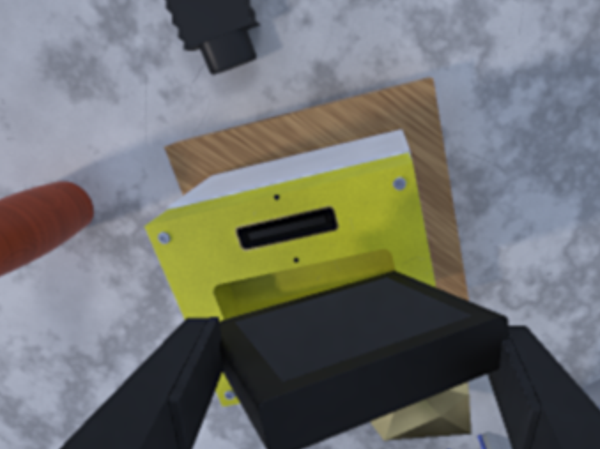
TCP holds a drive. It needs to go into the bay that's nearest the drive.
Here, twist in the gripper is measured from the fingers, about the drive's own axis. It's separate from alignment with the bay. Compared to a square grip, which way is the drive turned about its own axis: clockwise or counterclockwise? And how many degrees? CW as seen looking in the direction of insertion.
10 deg counterclockwise
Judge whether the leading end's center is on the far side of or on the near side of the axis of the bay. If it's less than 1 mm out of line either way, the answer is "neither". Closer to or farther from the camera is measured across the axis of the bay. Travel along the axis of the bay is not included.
Near side
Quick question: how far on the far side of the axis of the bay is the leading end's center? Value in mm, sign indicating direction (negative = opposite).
-3.3
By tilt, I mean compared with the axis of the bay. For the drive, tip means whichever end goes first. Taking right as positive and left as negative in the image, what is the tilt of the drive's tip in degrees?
-24°
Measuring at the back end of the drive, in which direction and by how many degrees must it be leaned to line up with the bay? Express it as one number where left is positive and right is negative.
+24°
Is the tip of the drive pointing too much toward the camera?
No
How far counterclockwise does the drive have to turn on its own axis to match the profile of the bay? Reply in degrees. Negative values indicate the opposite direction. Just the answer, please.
6
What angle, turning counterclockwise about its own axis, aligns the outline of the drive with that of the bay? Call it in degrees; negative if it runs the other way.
6
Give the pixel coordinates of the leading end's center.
(313, 315)
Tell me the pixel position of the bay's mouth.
(305, 288)
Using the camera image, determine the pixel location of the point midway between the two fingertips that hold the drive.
(356, 344)
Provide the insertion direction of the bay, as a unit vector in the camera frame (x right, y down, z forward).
[0.03, -0.44, 0.90]
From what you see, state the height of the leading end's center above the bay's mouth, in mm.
25.7
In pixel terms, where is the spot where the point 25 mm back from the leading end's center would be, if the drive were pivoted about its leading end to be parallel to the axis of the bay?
(303, 356)
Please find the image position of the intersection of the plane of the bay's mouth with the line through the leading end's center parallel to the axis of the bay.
(321, 284)
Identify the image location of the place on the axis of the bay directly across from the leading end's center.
(295, 320)
